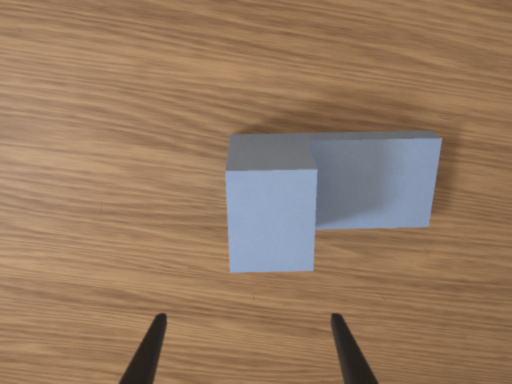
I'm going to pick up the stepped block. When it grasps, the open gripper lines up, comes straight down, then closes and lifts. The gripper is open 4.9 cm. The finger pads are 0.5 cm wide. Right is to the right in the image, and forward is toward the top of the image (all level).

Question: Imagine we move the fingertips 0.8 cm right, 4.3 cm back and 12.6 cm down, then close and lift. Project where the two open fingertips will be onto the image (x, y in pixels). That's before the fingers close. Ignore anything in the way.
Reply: (221, 237) and (304, 237)

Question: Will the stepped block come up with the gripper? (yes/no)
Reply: no

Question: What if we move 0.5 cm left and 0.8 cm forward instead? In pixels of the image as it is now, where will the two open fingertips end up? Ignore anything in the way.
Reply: (147, 297) and (315, 297)

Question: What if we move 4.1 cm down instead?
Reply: (184, 248) and (313, 248)

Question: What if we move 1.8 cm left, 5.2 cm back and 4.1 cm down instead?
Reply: (149, 353) and (264, 353)
